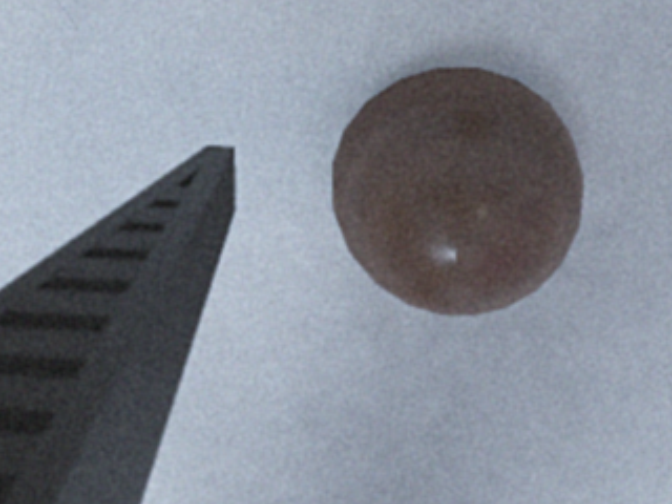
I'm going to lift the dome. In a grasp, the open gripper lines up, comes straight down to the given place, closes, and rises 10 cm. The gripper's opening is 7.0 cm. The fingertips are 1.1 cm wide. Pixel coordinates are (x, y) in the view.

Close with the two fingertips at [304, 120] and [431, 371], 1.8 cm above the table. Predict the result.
It slips out of the fingers as they lift.
